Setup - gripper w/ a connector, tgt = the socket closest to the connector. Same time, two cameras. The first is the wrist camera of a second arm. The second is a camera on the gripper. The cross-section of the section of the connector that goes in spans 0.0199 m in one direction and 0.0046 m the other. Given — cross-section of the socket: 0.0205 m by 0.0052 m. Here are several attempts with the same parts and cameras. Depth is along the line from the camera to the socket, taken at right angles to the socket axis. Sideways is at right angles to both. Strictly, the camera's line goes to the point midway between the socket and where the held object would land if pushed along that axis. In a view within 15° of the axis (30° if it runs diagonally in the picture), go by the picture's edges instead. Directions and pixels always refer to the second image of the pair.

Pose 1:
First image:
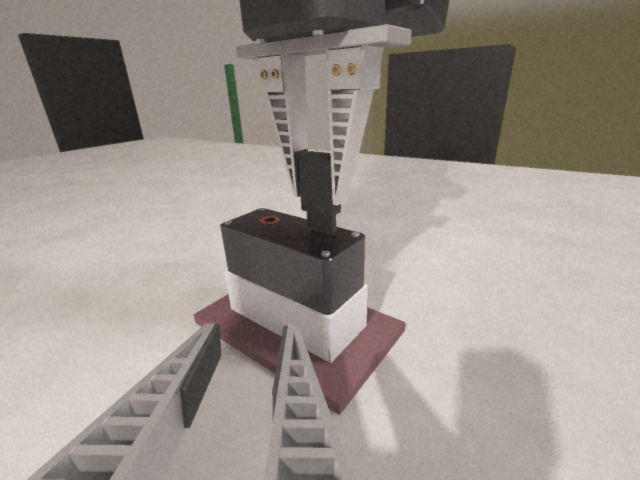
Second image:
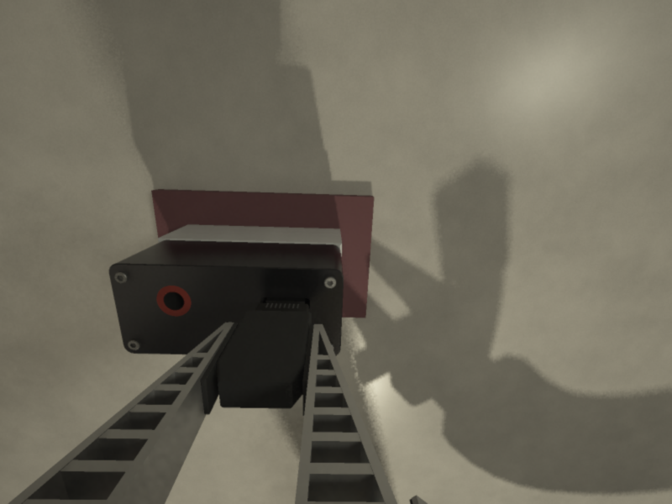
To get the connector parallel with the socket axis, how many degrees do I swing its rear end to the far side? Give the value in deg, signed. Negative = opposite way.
0
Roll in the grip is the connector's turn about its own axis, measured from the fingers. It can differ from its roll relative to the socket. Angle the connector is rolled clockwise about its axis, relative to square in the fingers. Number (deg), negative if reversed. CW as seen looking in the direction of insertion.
0
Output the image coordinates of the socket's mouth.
x=285, y=303
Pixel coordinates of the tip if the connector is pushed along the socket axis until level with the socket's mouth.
x=285, y=303
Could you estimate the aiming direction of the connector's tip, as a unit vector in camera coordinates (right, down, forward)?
[-0.01, -0.29, 0.96]

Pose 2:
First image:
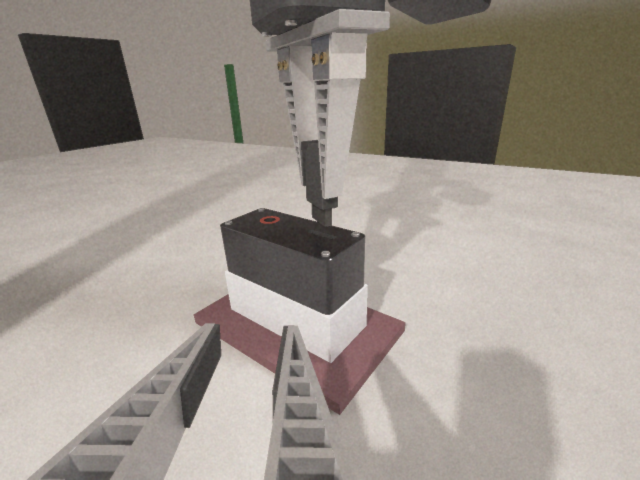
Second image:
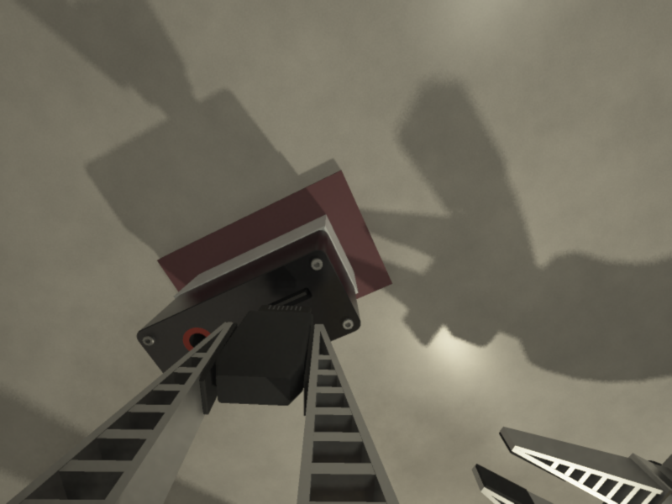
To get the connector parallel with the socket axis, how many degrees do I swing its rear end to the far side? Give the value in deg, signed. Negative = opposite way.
2
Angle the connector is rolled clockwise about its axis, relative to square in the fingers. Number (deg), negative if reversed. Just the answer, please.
0
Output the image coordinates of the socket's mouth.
x=289, y=301
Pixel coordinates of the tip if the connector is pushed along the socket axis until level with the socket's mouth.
x=289, y=300
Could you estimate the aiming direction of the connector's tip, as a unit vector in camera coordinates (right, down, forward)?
[0.02, -0.24, 0.97]

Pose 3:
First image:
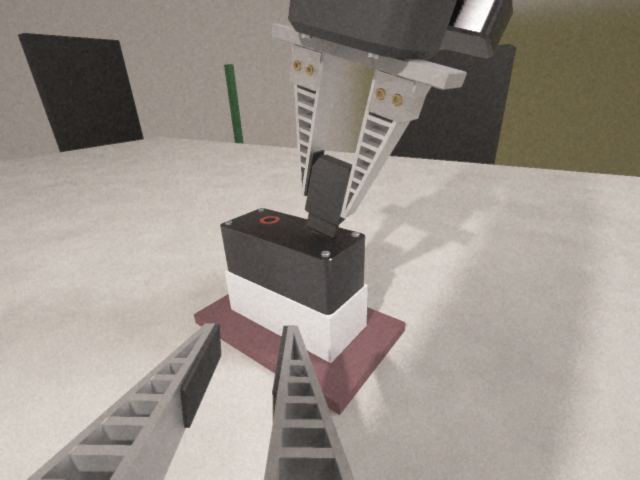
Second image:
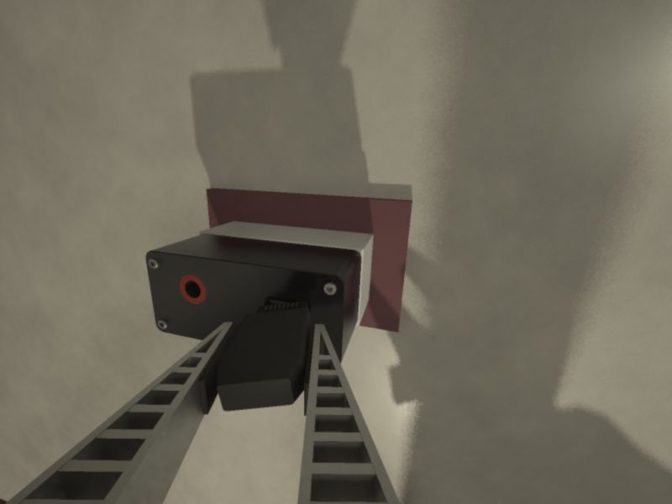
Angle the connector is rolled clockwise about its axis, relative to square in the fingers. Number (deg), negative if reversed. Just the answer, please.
-8
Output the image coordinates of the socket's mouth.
x=286, y=304
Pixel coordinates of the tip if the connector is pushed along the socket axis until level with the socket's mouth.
x=286, y=305
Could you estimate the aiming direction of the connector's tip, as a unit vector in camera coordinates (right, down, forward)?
[-0.01, -0.29, 0.96]

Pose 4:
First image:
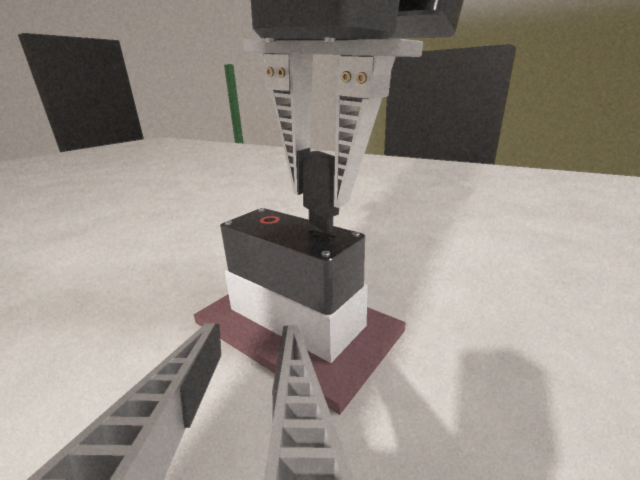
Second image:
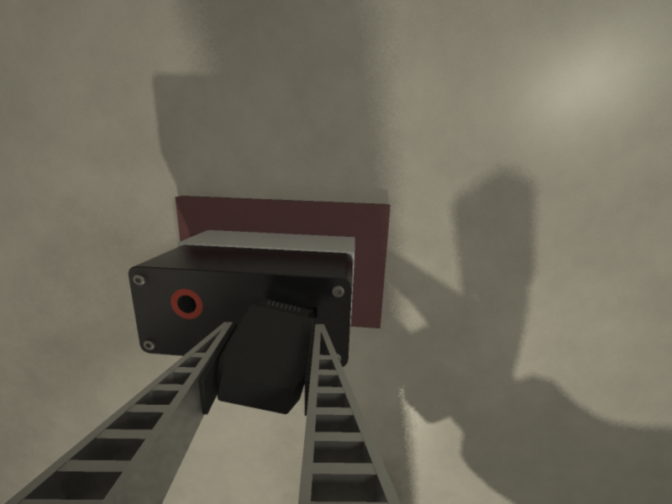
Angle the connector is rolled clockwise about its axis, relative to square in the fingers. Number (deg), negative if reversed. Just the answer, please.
14
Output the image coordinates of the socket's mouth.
x=292, y=311
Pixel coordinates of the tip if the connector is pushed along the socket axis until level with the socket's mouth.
x=285, y=304
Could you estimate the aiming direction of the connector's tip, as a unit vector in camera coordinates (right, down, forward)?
[-0.01, -0.29, 0.96]
